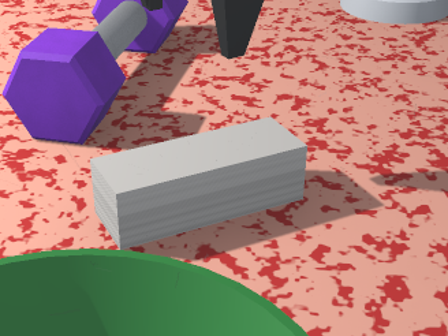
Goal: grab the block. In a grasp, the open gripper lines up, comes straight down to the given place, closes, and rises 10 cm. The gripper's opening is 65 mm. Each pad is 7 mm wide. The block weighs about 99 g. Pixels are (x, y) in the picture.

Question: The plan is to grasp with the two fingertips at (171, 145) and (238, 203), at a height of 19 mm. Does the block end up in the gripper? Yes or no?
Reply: Yes
